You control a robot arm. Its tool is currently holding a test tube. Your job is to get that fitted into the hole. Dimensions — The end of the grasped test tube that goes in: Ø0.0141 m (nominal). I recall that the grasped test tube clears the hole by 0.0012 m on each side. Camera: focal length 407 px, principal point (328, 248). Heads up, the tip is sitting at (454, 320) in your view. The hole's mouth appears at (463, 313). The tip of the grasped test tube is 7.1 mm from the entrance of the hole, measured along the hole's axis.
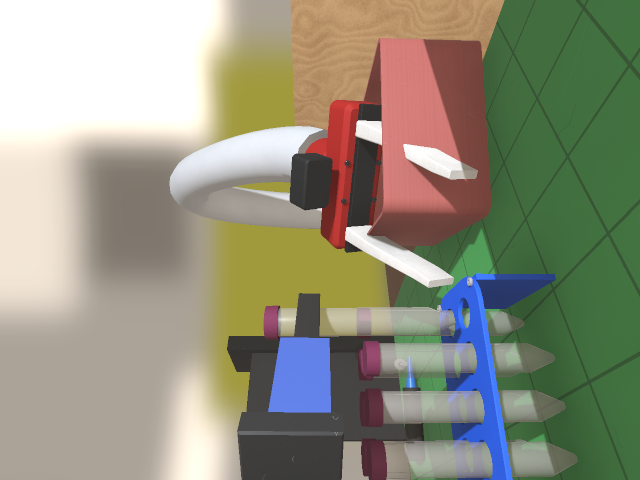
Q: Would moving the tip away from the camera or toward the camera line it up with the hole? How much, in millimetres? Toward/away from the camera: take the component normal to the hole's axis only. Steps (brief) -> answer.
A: Tip at (454, 320), hole at (463, 313)
Gap along the axis ≈ 7.1 mm
Pushed straight in, it lands at (468, 320)
Its miss has a component of 3.9 px toward the camera
Scale that way ≈ 0.73 px/mm
Offset = 3.9 / 0.73 = 5.3 mm
Answer: away, 5.3 mm

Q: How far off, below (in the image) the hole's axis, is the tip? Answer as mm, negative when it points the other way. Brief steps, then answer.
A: Tip at (454, 320), hole at (463, 313)
Gap along the axis ≈ 7.1 mm
Pushed straight in, it lands at (468, 320)
Its miss has a component of 7.4 px down in the image
Scale that way ≈ 1.99 px/mm
Offset = 7.4 / 1.99 = 3.7 mm
Answer: 3.7

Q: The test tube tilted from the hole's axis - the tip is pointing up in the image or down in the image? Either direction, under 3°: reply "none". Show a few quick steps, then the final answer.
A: Tip at (454, 320)
50 mm back along its center line: (354, 321)
If it were straight, that would be at (355, 320)
The difference has a component of 0.9 px down in the image
At about 2.02 px/mm, that's 0.9 / 2.02 = 0.4 mm
Its back end leans asin(0.4 / 50) = 0° that way
Answer: none

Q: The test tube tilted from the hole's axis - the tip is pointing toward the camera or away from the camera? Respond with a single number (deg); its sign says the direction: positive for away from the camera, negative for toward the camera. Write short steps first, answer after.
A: If it were straight, the test tube would be seen about 71° from end-on
It's seen about 74° from end-on
Its back end leans 74 - 71 = 3° away from the camera, so its tip points toward the camera
Answer: -3
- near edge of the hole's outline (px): (469, 313)
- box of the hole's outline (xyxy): [458, 297, 469, 329]
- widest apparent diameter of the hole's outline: 32 px
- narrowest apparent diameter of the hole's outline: 12 px
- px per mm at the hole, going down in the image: 2.0
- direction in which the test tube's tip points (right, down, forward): [1.00, -0.01, -0.01]
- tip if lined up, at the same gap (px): (450, 313)
